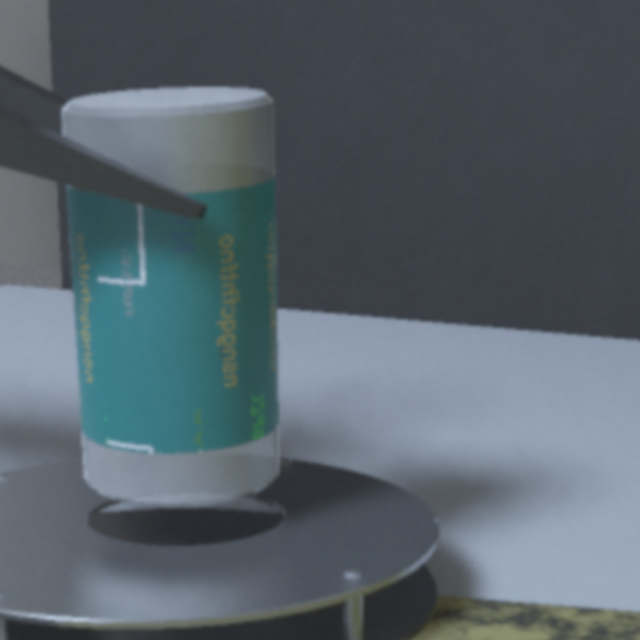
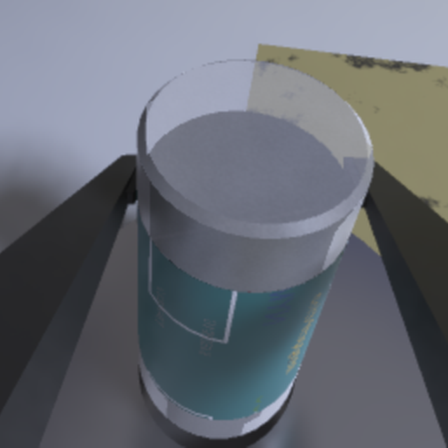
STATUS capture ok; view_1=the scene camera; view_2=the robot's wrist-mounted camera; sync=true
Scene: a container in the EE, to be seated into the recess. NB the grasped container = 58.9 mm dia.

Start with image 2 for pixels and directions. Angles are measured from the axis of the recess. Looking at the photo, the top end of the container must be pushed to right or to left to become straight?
left
